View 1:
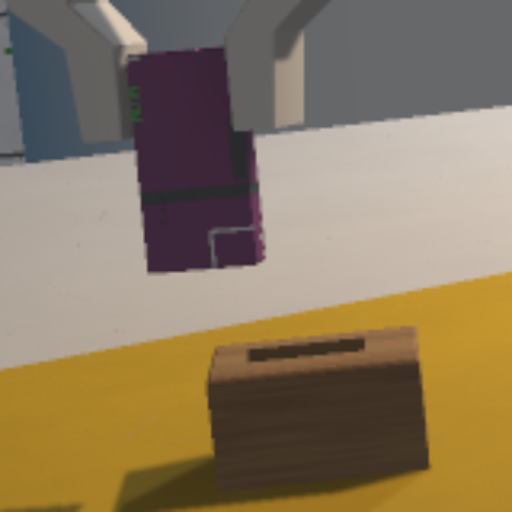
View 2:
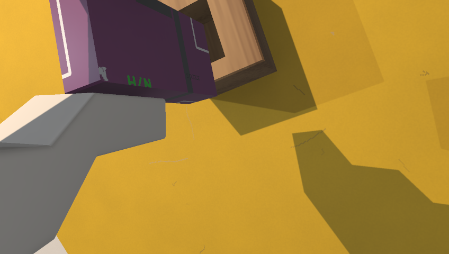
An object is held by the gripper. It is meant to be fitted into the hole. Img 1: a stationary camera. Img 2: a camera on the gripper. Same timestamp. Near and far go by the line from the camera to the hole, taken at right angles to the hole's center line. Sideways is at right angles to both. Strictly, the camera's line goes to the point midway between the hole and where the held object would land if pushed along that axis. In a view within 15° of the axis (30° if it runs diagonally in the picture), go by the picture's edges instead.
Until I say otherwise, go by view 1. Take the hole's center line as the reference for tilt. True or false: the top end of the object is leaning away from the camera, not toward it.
True
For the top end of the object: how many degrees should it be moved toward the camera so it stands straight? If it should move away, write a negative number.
+5.4°
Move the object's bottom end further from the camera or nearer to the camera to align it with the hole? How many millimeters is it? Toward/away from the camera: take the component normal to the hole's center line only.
further, 1.1 mm
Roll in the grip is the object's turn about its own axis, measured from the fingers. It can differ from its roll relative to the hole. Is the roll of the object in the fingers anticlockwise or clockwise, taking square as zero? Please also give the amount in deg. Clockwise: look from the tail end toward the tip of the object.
anticlockwise, 12.3°
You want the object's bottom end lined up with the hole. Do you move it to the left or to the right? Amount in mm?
right, 19.0 mm
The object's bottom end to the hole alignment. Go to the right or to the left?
right
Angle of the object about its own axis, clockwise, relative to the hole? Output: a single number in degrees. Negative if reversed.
7.1
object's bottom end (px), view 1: (207, 267)
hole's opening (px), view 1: (305, 350)
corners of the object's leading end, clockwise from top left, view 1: (150, 274), (160, 269), (264, 260), (255, 265)
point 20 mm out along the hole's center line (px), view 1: (295, 261)
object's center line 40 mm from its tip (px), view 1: (188, 83)
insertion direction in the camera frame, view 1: [0.08, 0.98, 0.17]
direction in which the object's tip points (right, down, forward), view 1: [0.09, 0.99, 0.08]
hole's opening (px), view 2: (200, 33)
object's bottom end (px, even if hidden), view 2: (196, 65)
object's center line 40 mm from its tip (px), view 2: (101, 38)
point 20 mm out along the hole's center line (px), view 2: (176, 17)
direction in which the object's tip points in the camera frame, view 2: [0.44, -0.03, 0.90]
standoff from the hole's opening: 21.1 mm
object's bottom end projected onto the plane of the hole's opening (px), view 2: (220, 74)
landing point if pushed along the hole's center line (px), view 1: (218, 361)
